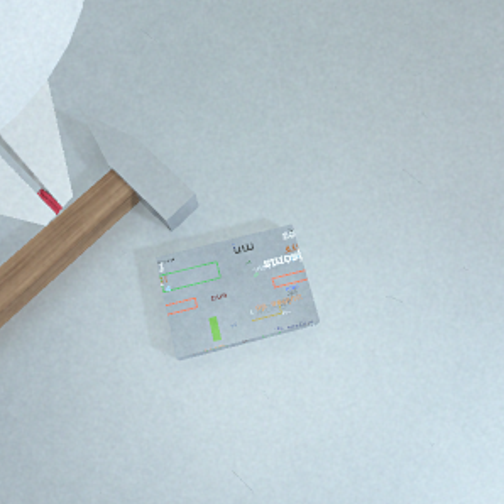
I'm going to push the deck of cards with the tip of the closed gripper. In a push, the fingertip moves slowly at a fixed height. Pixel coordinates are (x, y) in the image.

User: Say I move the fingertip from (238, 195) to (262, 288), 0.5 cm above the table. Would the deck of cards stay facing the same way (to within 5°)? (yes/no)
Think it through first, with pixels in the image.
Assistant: In the image, it goes mostly down.
The center of mass is at (236, 291).
The push's line passes right of the center of mass.
Pushing down, right of the center of mass, turns it clockwise.
Answer: no
